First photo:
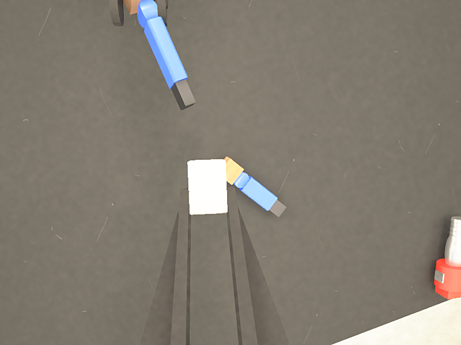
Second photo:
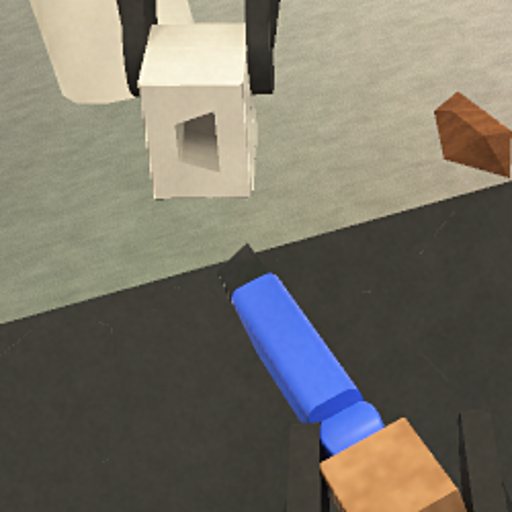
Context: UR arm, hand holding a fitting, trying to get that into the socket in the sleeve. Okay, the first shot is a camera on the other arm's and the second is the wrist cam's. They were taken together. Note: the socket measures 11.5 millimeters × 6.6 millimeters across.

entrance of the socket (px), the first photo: (206, 160)
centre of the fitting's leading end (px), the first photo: (188, 106)
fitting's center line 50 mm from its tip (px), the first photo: (146, 10)
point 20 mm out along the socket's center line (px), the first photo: (204, 118)
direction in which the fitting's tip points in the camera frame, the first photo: [0.40, 0.91, 0.09]
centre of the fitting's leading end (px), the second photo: (241, 277)
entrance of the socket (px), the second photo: (197, 142)
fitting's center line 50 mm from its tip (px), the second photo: (369, 467)
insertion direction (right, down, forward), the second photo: [-0.09, -0.61, 0.79]
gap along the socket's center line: 27 mm
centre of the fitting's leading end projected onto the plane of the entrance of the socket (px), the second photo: (247, 189)
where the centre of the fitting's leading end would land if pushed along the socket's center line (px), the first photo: (191, 160)

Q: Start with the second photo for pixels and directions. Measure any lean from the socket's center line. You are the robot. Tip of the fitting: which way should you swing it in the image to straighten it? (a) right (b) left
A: a

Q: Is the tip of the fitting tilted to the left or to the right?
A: The tip is tilted to the left.

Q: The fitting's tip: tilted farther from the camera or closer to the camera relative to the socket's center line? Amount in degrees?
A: farther, 5°

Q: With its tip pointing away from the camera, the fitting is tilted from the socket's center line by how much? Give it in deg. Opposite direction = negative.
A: 5

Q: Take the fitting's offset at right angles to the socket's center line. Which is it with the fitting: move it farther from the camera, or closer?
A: Move it closer to the camera, 8 mm.

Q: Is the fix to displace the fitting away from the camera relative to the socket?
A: No

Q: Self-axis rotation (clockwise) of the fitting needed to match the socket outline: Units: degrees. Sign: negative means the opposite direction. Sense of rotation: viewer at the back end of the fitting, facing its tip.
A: 17

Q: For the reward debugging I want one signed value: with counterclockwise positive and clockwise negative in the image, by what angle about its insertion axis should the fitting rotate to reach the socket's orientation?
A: -17°

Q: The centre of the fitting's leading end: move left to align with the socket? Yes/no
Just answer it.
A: yes
